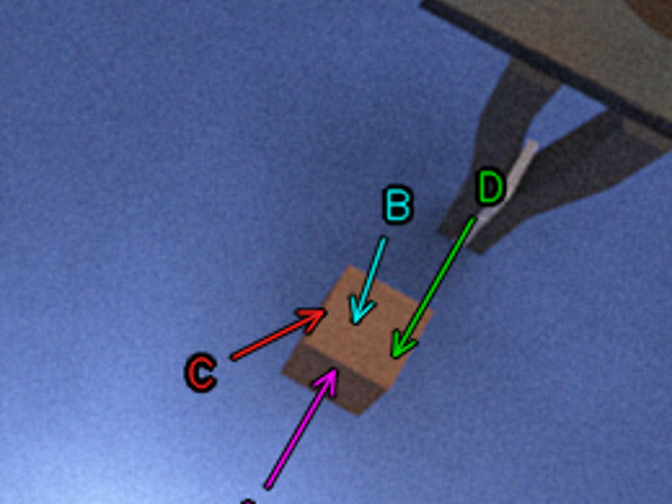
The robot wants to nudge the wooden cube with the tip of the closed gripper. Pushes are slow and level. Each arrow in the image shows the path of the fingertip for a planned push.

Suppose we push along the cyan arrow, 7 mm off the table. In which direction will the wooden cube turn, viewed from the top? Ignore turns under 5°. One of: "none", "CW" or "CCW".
none

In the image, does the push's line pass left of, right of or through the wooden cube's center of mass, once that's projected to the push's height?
Through it

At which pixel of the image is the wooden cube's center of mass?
[353, 343]
